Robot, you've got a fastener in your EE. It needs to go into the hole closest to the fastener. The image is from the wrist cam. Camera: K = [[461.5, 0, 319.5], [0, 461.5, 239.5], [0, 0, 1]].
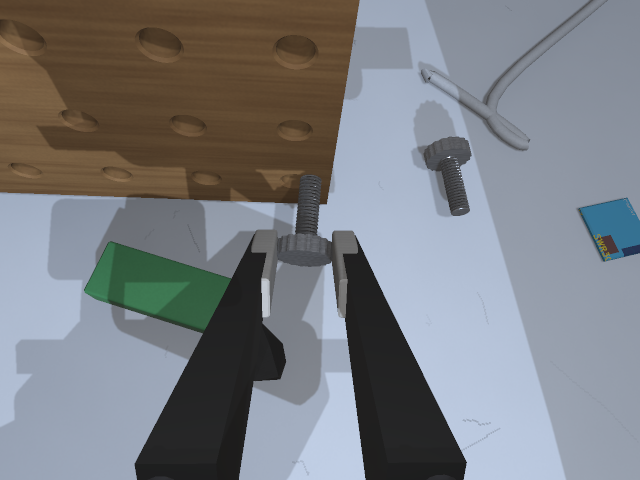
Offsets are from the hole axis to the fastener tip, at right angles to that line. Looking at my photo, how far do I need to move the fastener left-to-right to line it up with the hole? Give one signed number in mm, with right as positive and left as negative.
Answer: -6.0 mm
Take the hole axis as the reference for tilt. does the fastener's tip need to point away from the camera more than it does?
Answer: yes
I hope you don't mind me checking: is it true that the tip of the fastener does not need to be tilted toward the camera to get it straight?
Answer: Yes
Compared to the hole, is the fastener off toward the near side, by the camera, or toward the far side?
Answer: Toward the near side, 5.5 mm.
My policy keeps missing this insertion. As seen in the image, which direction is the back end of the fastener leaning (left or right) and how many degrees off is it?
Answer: Left, 3 degrees
